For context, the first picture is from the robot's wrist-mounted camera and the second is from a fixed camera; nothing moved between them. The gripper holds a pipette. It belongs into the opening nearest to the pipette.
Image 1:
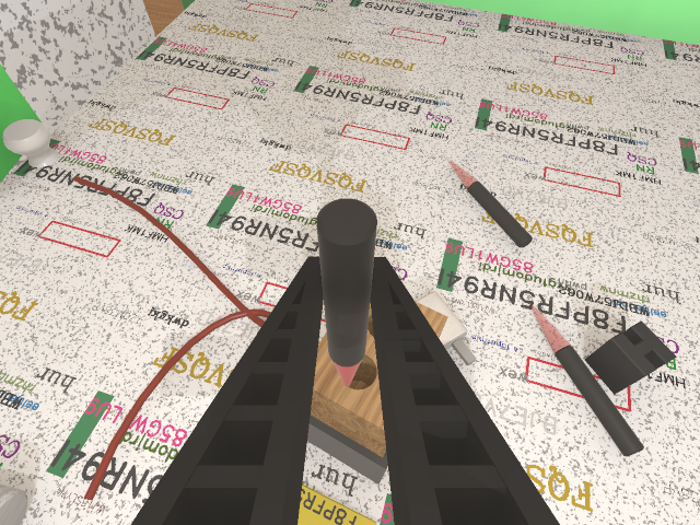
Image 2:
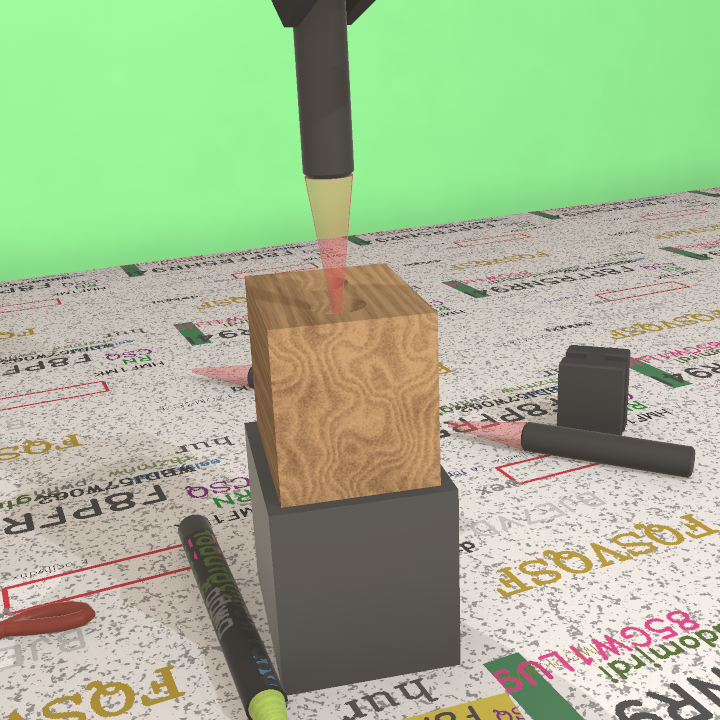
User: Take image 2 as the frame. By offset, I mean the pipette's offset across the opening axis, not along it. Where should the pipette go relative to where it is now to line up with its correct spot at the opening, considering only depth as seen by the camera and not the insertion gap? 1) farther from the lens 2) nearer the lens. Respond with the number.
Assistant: 1

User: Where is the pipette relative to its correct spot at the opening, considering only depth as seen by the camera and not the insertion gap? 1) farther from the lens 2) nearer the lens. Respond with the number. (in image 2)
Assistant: 2

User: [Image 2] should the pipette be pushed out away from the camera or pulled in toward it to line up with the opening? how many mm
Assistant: pushed out away from the camera, 6.7 mm
